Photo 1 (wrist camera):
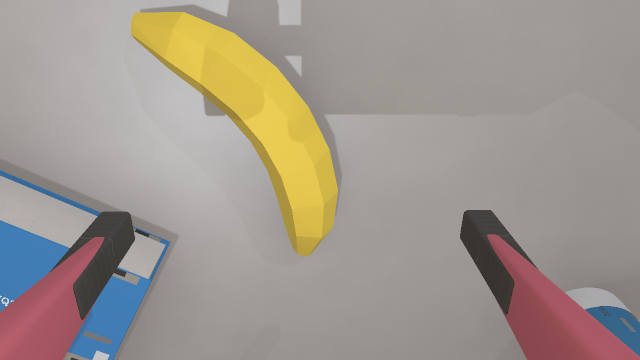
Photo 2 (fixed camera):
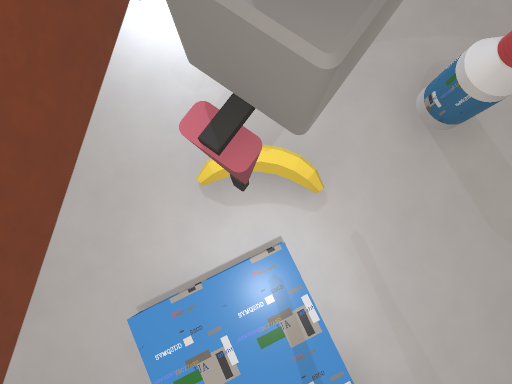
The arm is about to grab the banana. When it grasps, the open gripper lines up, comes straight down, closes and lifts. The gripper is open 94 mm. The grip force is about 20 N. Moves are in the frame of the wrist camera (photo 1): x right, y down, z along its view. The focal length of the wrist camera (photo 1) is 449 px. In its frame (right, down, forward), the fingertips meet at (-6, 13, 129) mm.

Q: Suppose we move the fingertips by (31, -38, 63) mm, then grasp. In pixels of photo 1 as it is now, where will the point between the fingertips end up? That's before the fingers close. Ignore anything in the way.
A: (377, 122)

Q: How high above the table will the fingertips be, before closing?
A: 8 mm

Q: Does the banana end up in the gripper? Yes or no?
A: No

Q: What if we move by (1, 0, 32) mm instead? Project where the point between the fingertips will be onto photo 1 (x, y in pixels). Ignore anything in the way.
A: (306, 216)

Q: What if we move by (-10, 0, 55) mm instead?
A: (281, 211)
